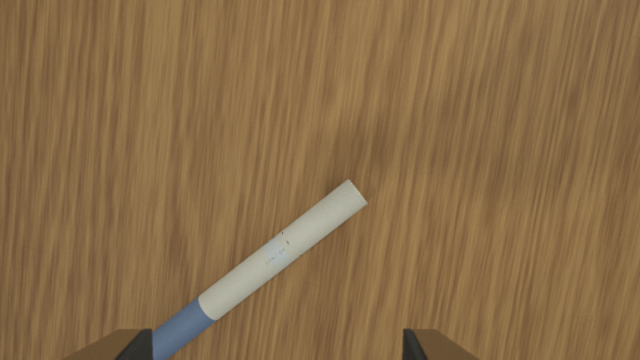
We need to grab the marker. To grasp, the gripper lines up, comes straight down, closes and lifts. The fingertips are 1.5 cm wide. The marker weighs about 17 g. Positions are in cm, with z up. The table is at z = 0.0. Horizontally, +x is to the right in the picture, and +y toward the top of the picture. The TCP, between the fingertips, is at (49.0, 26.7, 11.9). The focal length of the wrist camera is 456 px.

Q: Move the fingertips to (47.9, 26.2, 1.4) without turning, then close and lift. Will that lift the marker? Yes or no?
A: No
